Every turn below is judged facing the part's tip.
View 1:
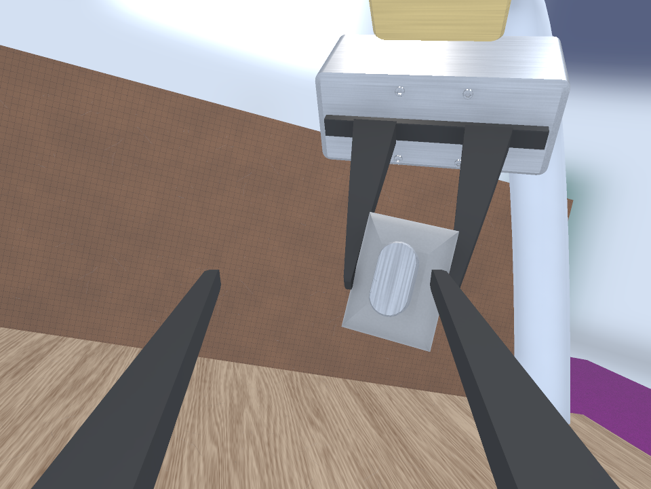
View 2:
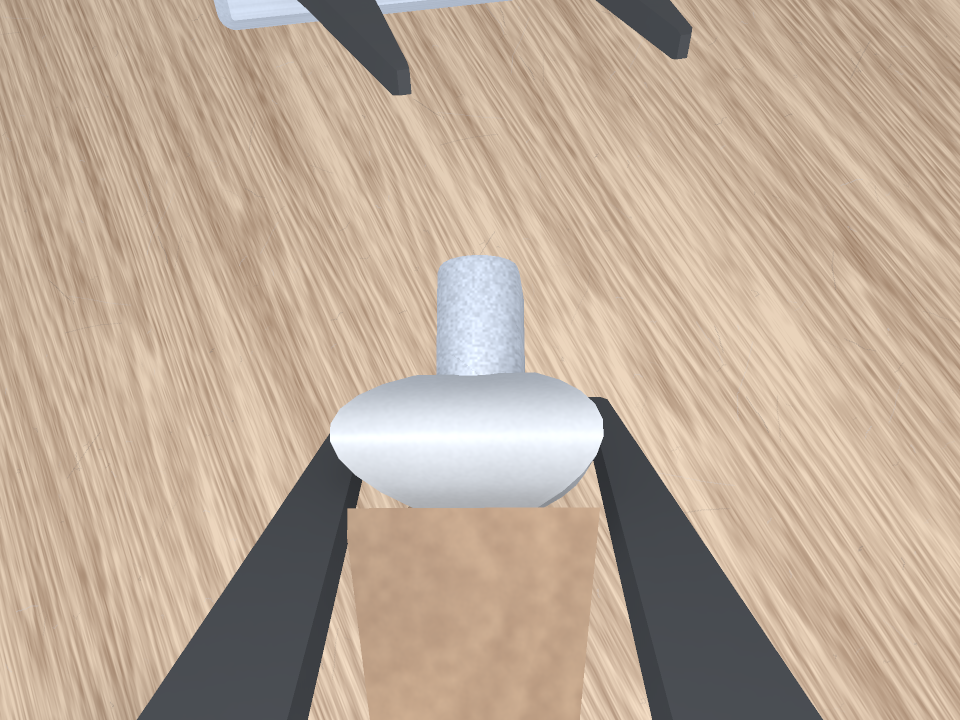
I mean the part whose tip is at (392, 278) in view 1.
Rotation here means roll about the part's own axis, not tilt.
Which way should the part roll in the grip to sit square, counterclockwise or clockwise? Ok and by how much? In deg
counterclockwise, 6°

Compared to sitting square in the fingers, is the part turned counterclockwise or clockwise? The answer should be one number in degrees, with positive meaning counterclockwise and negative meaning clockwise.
-6
